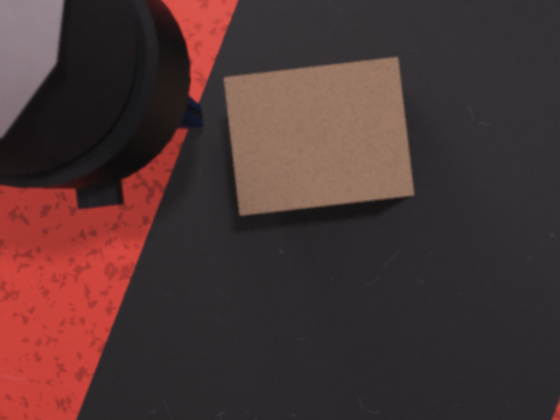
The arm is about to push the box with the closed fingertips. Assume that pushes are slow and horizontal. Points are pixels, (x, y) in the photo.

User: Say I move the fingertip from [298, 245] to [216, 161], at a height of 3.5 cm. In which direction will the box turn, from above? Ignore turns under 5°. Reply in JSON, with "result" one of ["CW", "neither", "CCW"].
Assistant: {"result": "CW"}
